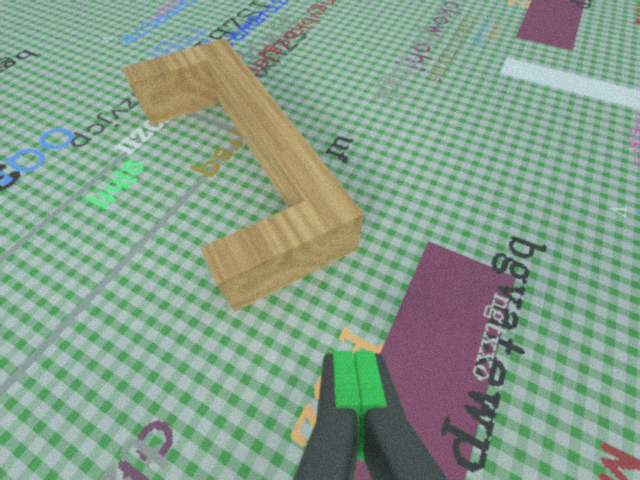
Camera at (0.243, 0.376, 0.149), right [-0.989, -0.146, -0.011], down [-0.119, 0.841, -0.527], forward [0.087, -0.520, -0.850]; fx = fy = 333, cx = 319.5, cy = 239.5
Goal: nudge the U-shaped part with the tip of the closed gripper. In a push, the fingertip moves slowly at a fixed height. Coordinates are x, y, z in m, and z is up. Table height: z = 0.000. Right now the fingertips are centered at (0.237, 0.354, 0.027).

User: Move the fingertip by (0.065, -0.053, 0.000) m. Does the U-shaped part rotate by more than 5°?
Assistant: Yes.
